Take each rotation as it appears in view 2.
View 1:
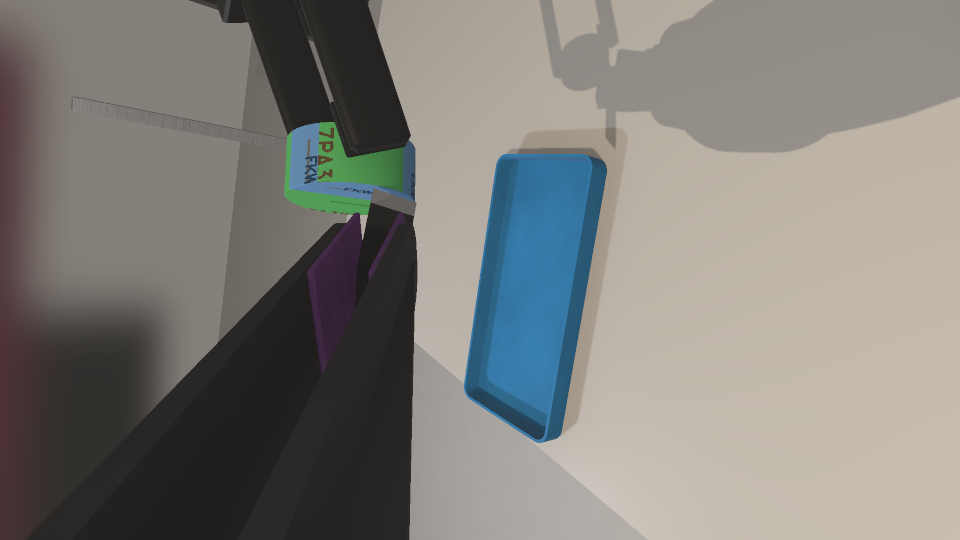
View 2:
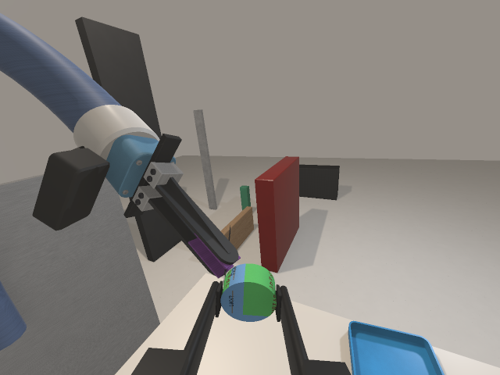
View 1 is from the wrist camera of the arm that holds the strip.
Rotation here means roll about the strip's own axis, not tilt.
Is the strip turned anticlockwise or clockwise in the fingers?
Anticlockwise
